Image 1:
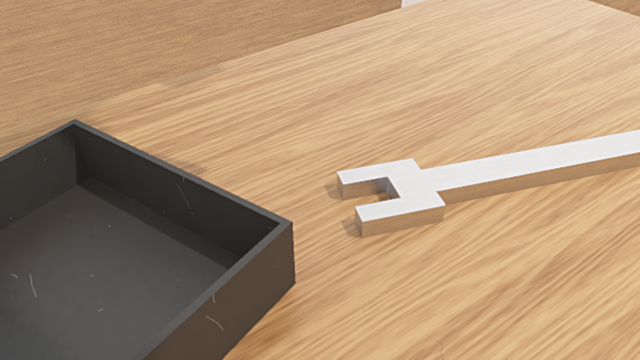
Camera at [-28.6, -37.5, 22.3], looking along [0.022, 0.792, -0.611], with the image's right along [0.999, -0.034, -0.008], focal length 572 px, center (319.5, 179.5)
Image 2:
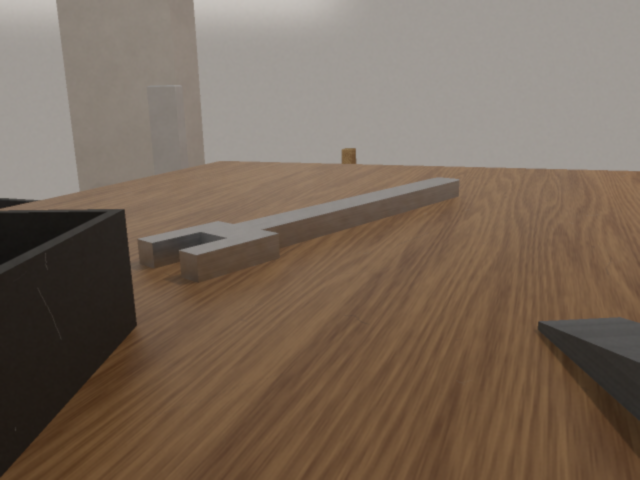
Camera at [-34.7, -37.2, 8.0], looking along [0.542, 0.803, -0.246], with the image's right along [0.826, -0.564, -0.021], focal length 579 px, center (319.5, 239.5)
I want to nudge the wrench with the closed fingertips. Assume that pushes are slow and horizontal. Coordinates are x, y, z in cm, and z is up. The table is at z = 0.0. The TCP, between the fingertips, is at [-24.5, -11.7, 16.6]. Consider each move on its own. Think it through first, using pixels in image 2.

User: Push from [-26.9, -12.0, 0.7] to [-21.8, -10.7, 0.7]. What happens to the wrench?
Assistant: Center of mass: [331, 216]
Path: [152, 262] to [241, 239]
The line of the push goes through the center of mass.
That leaves almost no lever to turn it.
Answer: It slides along with almost no turn.

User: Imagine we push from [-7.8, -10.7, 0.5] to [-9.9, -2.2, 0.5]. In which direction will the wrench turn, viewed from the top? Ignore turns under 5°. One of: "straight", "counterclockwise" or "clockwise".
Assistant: Center of mass: [331, 216]
Path: [434, 207] to [332, 194]
Looking along the push, its line passes 6.4 cm right of the center of mass.
Pushing on the right turns it counterclockwise.
Answer: counterclockwise
